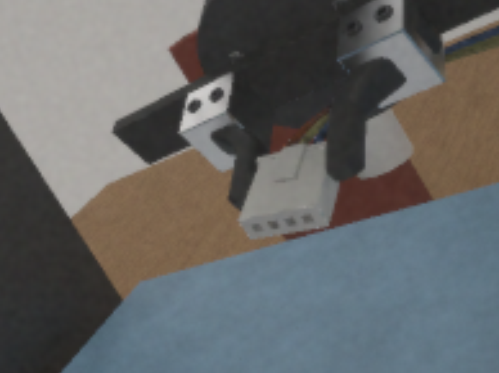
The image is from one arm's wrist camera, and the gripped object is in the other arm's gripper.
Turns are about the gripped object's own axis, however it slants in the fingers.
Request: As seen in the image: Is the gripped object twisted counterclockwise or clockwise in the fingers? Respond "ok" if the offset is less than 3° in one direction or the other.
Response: Clockwise

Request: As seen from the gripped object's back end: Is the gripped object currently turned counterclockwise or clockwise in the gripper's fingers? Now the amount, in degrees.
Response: Counterclockwise, 8°

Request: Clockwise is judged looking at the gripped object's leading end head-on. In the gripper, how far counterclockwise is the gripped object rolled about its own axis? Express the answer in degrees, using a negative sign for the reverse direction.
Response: -8
